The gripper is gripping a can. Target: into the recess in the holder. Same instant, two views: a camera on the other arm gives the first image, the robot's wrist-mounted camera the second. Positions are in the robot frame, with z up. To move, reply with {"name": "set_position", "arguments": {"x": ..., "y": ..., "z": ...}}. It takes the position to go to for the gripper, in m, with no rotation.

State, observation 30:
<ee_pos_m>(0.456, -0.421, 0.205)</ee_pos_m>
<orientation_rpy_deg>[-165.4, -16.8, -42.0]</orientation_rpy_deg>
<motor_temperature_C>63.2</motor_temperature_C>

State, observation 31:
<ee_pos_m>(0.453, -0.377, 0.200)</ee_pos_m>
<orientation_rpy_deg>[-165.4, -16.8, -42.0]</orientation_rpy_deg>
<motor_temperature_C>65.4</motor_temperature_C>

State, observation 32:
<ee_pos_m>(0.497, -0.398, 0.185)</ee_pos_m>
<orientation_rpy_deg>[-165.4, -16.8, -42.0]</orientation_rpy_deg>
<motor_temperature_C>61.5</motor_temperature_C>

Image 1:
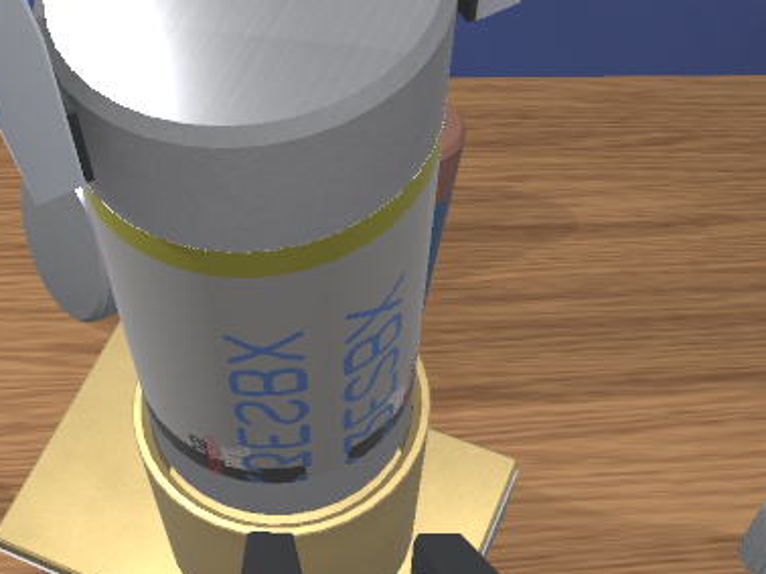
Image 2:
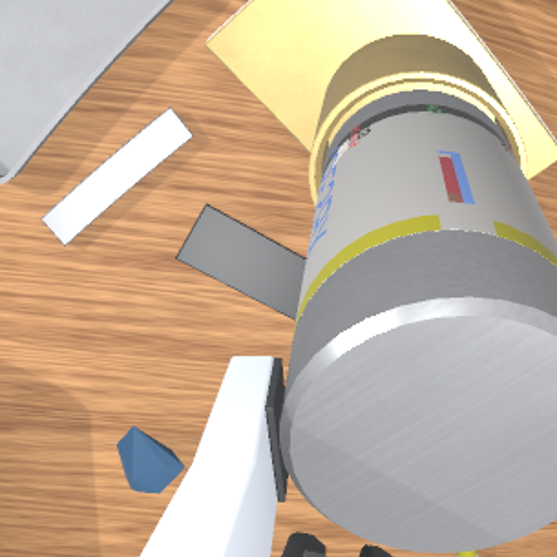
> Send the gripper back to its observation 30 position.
{"name": "set_position", "arguments": {"x": 0.456, "y": -0.421, "z": 0.205}}

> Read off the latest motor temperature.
61.5 C
